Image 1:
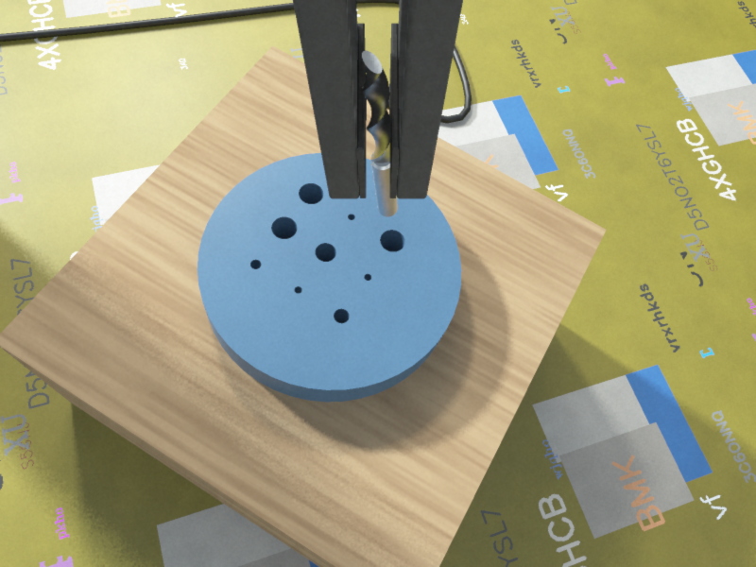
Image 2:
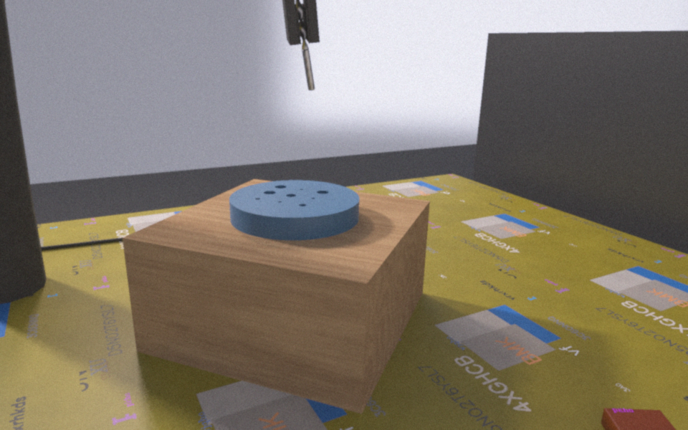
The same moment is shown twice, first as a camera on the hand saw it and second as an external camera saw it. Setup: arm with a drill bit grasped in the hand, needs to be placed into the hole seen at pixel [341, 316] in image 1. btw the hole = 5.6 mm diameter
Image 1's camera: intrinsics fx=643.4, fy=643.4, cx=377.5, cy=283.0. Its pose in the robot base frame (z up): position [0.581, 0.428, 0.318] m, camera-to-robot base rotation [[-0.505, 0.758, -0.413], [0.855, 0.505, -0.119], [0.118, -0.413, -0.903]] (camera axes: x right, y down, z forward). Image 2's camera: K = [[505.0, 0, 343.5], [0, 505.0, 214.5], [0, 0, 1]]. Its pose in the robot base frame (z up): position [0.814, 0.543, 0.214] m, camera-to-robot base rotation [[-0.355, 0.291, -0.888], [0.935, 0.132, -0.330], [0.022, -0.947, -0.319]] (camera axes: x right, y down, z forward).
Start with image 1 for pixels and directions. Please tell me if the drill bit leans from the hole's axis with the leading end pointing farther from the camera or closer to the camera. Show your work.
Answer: Leading end at (387, 208)
50 mm back along its center line: (375, 92)
If it were straight, that would be at (426, 57)
The difference has a component of 40.0 px closer to the camera
At about 4.51 px/mm, that's 40.0 / 4.51 = 8.9 mm
Its upper end leans asin(8.9 / 50) = 10° that way, so its leading end points farther from the camera
Final answer: farther

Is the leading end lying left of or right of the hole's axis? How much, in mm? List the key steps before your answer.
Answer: Leading end at (387, 208), hole at (341, 316)
Gap along the axis ≈ 80.6 mm
Pushed straight in, it lands at (357, 326)
Its miss has a component of 18.2 px right
Scale that way ≈ 2.81 px/mm
Offset = 18.2 / 2.81 = 6.5 mm
Final answer: right, 6.5 mm

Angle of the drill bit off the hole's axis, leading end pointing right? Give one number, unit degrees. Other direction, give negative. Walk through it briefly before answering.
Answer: Leading end at (387, 208)
50 mm back along its center line: (375, 92)
If it were straight, that would be at (426, 57)
The difference has a component of 42.5 px left
At about 5.91 px/mm, that's 42.5 / 5.91 = 7.2 mm
Its upper end leans asin(7.2 / 50) = 8° that way, so its leading end points right
Final answer: 8

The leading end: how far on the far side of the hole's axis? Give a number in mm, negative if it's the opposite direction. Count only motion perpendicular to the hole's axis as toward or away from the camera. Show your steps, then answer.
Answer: Image 1: leading end at (387, 208), hole at (341, 316)
Image 2: leading end at (311, 89), hole at (302, 205)
Let g be the gap along the axis, d the offset away from image 1's camera, and s the offset to the right in image 1
s ≈ 6.5 mm
In image 1 it looks 27.6 mm out along the axis: 0.37 g + 0.93 d - 0.03 s = 27.6
In image 2 it looks 76.0 mm out along the axis: 0.95 g + 0.3 d - 0.03 s = 76.0
Solving: g = 80.9 mm, d = -2.3 mm
Final answer: -2.3
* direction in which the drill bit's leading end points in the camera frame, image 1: [0.06, 0.28, 0.96]
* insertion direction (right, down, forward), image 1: [-0.12, 0.41, 0.90]
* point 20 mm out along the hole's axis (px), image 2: (302, 177)
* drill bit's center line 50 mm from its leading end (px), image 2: (299, 9)
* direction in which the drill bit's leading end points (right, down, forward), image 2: [0.12, 0.87, 0.48]
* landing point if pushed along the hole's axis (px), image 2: (311, 206)

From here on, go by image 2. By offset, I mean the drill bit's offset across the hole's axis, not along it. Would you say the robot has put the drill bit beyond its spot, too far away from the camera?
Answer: No

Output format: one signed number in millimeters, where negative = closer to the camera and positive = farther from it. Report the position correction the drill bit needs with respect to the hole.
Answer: 3.0
